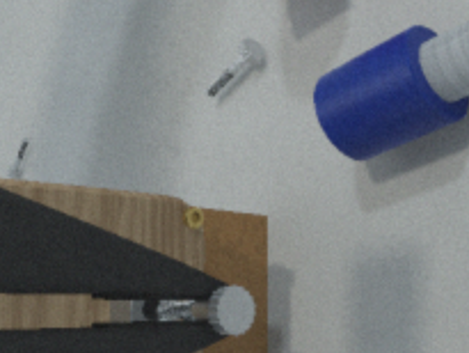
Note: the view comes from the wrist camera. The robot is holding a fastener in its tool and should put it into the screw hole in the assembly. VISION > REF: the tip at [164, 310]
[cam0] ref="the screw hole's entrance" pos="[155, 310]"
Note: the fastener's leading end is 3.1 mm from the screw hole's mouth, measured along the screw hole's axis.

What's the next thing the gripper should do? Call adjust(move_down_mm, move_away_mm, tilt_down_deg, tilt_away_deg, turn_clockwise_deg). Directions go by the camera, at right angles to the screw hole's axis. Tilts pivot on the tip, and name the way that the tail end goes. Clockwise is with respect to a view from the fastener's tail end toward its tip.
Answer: adjust(0.0, -0.4, 0, 0, 0)
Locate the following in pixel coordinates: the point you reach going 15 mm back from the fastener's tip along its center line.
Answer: [203, 310]
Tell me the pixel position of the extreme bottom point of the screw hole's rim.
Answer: [155, 322]
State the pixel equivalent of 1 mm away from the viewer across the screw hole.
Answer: 3.7
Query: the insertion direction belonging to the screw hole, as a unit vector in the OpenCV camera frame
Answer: [-0.72, -0.02, 0.70]
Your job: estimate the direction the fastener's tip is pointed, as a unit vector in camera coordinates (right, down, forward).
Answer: [-0.72, -0.03, 0.70]
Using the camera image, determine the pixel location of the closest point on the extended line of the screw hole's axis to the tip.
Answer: [162, 310]
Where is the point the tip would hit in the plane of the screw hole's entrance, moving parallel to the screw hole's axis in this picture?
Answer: [156, 310]
